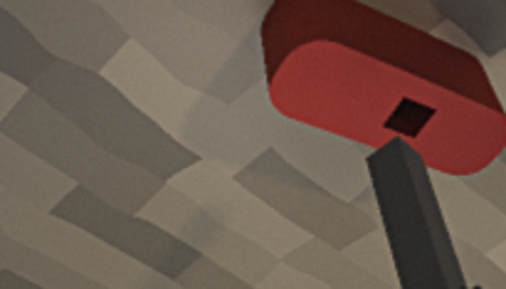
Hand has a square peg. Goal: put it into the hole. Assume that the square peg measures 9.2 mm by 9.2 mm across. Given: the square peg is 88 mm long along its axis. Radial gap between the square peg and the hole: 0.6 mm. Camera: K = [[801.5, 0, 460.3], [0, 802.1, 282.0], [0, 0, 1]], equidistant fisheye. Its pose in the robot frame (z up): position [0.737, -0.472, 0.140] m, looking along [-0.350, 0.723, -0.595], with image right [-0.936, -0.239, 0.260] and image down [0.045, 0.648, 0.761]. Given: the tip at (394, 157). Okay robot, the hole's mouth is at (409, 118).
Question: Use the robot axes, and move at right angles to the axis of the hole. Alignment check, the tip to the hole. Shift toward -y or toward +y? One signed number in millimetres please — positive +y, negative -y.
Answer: 6.9
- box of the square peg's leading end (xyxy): [365, 134, 422, 178]
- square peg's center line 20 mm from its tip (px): (413, 221)

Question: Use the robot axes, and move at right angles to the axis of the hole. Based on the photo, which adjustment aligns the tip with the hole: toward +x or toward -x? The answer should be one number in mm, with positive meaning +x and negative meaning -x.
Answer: -10.2

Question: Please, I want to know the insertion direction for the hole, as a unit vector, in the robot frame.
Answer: [0.00, 0.00, -1.00]
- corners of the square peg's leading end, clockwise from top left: (365, 158), (397, 134), (422, 156), (390, 178)

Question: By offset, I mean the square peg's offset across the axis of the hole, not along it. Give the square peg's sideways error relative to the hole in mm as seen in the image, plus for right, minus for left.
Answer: -6.4 mm

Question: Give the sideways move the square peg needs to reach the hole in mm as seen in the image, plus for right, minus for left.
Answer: +6.4 mm

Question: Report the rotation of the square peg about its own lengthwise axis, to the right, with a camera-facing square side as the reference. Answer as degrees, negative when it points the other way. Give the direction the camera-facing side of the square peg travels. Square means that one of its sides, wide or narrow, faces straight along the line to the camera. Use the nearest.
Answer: -25

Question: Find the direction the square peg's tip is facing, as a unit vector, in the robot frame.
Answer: [0.00, 0.00, -1.00]

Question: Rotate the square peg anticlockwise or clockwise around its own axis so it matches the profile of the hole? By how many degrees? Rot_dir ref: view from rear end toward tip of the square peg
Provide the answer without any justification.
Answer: 19° anticlockwise

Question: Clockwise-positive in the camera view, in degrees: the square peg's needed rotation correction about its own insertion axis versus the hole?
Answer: -19°
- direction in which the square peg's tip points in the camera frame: [-0.26, -0.76, 0.60]
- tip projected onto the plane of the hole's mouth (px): (374, 95)
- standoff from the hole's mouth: 23.1 mm

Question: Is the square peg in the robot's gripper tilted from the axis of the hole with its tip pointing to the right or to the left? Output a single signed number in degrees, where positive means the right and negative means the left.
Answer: 0

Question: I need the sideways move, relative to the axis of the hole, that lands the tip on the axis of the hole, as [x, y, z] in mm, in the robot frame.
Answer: [-10.2, 6.9, 0.0]

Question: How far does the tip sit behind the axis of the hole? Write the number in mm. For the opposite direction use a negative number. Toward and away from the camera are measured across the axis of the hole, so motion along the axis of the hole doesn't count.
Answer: -10.6

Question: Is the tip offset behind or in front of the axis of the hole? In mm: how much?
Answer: 10.6 mm in front
